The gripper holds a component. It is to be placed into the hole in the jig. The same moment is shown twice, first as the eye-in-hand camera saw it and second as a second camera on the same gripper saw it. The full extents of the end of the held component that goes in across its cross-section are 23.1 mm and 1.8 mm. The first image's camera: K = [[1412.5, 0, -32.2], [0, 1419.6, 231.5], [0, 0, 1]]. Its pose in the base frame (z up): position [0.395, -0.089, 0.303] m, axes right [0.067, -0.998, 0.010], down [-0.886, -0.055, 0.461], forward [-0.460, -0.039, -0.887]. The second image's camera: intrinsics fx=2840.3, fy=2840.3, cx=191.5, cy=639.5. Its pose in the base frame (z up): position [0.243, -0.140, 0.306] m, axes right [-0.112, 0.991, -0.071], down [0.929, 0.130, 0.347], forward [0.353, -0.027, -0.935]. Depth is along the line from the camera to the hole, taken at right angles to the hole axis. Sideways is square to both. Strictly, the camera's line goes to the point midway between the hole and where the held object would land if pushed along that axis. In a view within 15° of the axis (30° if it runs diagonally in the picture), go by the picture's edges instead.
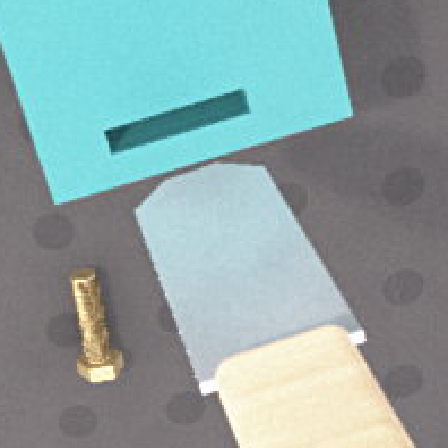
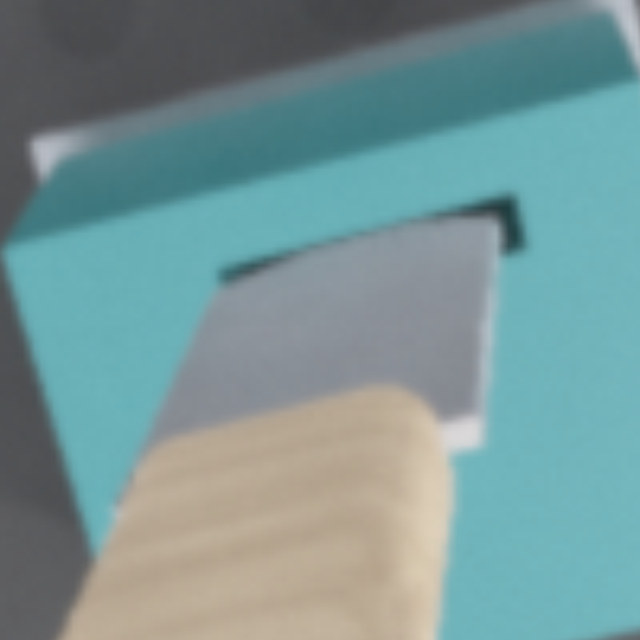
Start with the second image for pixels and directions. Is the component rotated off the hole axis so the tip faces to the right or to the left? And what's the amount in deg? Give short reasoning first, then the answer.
Tip at (362, 241)
50 mm back along its center line: (312, 417)
If it were straight, that would be at (350, 408)
The difference has a component of 38.0 px to the left
At about 15.4 px/mm, that's 38.0 / 15.4 = 2.5 mm
Its tail end leans asin(2.5 / 50) = 3° that way, so its tip points to the right
Answer: right, 3 degrees
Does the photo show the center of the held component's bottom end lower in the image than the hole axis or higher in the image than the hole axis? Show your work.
Tip at (362, 241), hole at (371, 259)
Gap along the axis ≈ 13.0 mm
Pushed straight in, it lands at (364, 208)
Its miss has a component of 50.9 px toward the top of the picture
Scale that way ≈ 11.49 px/mm
Offset = 50.9 / 11.49 = 4.4 mm
Answer: higher
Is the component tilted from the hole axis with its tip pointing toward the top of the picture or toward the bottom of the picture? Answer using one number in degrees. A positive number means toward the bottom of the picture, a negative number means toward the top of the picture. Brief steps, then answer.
Tip at (362, 241)
50 mm back along its center line: (312, 417)
If it were straight, that would be at (350, 408)
The difference has a component of 10.3 px toward the bottom of the picture
At about 14.85 px/mm, that's 10.3 / 14.85 = 0.7 mm
Its tail end leans asin(0.7 / 50) = 1° that way, so its tip points toward the top of the picture
Answer: -1
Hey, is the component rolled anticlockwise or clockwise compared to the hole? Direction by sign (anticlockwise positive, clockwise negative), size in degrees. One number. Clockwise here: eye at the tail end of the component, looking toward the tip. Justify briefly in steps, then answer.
Across its tip, its midline runs from (306, 256) to (418, 226)
Matched to the hole, that would run from (306, 255) to (418, 227)
So it's rolled about 1° anticlockwise
Answer: 1
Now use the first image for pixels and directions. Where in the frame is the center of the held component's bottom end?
(190, 173)
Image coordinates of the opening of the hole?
(177, 121)
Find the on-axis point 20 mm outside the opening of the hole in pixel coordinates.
(193, 168)
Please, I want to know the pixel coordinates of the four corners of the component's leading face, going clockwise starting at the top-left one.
(164, 180), (215, 162), (217, 167), (166, 184)
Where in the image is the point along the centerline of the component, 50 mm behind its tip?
(259, 316)
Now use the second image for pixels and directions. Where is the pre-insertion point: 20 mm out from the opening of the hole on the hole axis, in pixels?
(368, 315)
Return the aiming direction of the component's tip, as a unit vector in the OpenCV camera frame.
[0.12, -0.36, 0.93]
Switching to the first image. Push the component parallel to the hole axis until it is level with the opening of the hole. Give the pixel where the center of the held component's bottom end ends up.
(180, 143)
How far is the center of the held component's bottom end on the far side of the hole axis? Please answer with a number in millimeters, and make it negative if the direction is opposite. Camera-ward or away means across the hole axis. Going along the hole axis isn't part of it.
4.4
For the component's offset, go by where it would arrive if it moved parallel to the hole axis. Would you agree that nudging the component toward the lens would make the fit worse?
No
